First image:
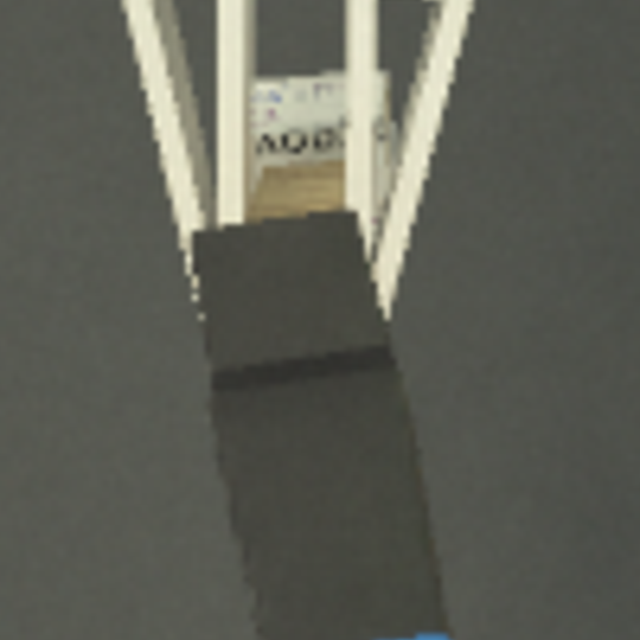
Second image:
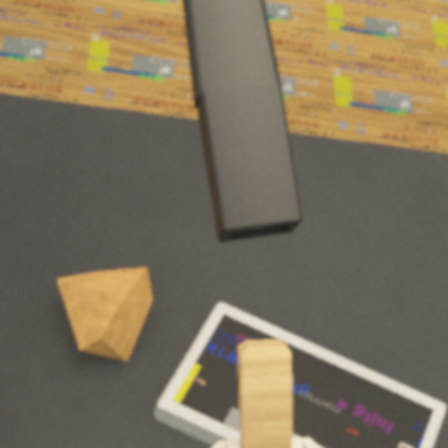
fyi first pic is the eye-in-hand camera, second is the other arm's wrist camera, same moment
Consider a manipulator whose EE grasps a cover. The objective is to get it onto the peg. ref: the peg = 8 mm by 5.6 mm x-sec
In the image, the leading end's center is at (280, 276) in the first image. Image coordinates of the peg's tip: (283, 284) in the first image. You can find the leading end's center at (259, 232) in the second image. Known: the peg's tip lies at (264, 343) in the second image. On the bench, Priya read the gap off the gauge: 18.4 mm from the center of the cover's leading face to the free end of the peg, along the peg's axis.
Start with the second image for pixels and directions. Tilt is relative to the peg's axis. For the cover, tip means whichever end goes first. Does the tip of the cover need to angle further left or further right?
Further left
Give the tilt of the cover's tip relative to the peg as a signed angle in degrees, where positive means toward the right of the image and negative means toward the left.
+8°
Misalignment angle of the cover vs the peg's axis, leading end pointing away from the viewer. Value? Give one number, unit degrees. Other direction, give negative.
-20
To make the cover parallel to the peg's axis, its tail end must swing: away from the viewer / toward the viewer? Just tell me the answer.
toward
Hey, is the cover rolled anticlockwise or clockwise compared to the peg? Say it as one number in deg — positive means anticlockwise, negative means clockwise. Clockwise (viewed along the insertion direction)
2
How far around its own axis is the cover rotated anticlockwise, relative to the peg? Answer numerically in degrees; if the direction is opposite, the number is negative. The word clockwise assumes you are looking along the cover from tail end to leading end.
2
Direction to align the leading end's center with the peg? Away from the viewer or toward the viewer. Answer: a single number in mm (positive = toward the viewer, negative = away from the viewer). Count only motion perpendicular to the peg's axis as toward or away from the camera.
-3.3
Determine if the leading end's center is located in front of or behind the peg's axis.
in front
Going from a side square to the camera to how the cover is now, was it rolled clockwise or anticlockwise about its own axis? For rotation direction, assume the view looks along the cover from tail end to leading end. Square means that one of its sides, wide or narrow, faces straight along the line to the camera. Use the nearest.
anticlockwise
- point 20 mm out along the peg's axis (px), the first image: (272, 325)
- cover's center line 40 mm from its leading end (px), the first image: (344, 582)
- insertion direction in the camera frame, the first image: [-0.04, -0.25, 0.97]
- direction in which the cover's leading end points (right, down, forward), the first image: [-0.16, -0.56, 0.81]
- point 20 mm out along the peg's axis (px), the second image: (262, 218)
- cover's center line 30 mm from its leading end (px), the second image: (228, 35)
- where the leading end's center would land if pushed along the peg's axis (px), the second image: (261, 348)
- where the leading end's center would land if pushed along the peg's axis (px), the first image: (289, 242)
